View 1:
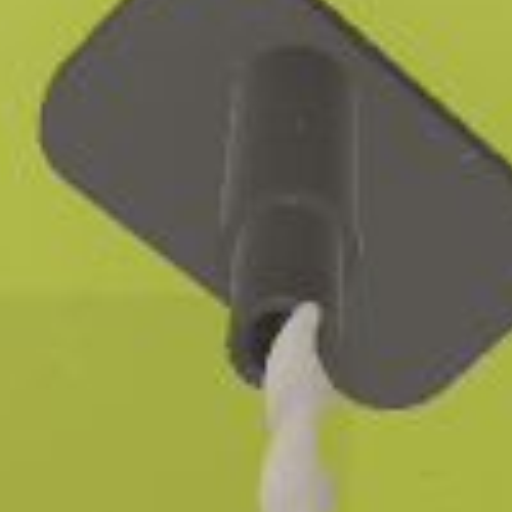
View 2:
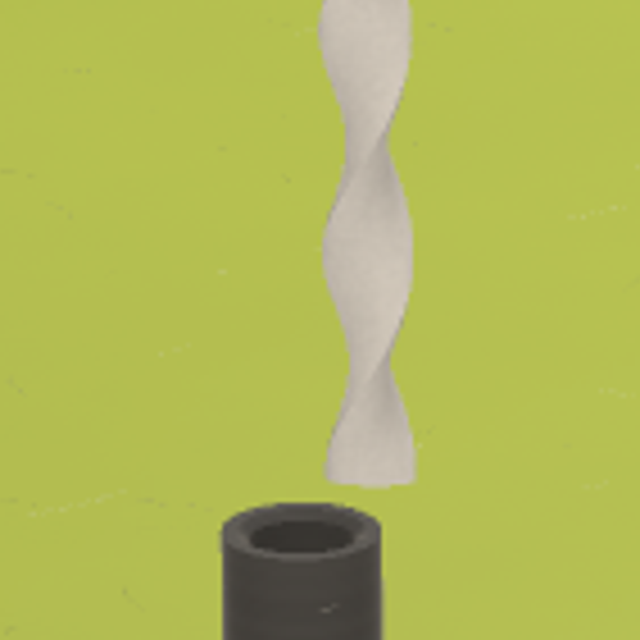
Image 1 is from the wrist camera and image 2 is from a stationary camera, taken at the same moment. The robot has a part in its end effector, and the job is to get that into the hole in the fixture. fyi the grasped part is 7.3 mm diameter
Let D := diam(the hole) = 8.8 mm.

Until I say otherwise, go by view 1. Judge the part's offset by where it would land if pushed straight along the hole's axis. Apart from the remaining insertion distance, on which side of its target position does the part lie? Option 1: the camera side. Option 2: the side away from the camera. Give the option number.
1
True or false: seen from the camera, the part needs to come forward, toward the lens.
False
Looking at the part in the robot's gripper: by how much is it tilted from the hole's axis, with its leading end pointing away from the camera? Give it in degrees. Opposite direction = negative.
0
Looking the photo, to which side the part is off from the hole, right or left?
Right
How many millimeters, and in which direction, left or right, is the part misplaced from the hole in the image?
1.7 mm, right
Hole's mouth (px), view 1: (284, 346)
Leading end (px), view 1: (300, 328)
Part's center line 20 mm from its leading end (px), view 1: (298, 434)
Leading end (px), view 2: (370, 478)
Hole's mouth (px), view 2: (301, 530)
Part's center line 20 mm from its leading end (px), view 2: (367, 241)
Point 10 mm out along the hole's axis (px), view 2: (300, 412)
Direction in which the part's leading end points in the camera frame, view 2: [0.03, 0.92, 0.38]
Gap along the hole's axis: 4.5 mm
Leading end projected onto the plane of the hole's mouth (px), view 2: (370, 531)
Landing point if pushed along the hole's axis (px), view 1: (301, 306)
